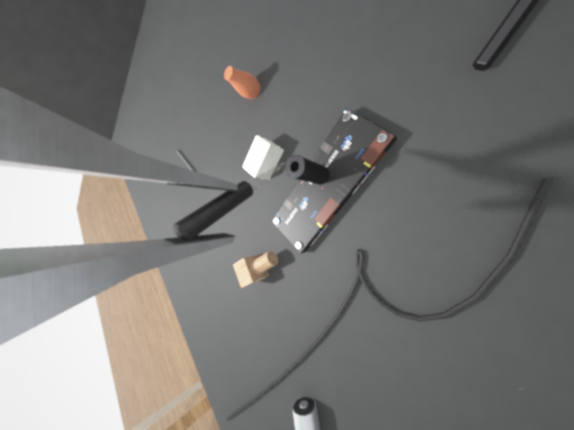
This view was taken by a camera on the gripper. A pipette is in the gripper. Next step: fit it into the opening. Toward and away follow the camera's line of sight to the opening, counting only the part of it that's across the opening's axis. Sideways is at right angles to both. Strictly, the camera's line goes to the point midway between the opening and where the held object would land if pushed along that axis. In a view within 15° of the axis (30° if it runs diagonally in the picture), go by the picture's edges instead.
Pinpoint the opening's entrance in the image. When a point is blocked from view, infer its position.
(294, 166)
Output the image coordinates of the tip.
(284, 163)
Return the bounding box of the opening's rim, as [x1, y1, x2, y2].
[289, 160, 299, 172]
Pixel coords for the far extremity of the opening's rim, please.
(290, 165)
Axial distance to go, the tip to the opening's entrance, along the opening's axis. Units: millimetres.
11 mm
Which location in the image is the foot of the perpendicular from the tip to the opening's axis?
(284, 163)
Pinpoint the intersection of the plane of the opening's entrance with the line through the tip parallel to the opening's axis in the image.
(294, 166)
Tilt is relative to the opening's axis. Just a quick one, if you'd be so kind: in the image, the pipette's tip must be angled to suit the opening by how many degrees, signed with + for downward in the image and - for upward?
+30°
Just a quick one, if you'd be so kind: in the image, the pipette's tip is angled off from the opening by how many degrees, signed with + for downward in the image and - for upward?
-30°
